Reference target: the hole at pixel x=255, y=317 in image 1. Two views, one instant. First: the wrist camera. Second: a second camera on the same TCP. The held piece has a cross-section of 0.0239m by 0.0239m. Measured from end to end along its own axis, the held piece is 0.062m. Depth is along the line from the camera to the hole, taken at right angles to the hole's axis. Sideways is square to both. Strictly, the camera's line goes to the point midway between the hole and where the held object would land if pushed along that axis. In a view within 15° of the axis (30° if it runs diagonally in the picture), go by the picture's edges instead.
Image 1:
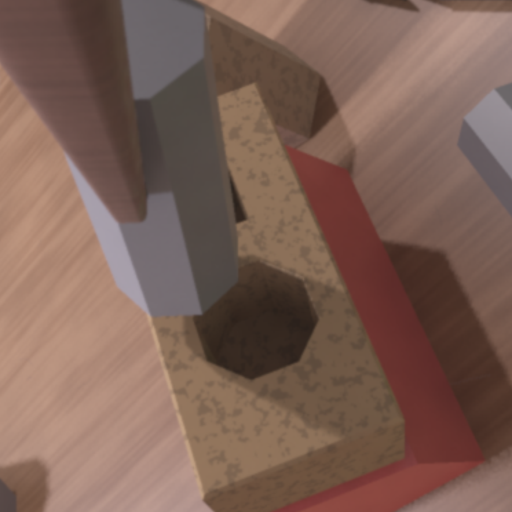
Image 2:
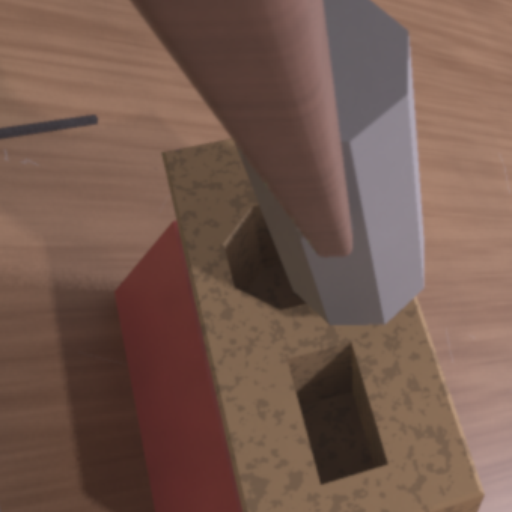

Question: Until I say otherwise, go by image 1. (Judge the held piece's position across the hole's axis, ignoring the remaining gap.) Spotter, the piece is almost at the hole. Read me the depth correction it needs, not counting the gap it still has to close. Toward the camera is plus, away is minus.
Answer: +13 mm
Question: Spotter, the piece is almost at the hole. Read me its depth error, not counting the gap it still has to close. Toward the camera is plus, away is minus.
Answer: -13 mm
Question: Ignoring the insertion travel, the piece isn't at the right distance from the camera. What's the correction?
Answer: Bring it closer to the camera.
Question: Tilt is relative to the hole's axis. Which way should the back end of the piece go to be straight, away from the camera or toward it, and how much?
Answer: Toward the camera, 2 degrees.
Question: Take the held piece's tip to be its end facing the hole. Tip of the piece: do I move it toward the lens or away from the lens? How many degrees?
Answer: Away from the lens, 2°
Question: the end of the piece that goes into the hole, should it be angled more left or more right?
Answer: right
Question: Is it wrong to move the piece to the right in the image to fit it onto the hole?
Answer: No
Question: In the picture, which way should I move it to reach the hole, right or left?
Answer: right
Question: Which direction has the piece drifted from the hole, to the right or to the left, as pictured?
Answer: It has drifted to the left.
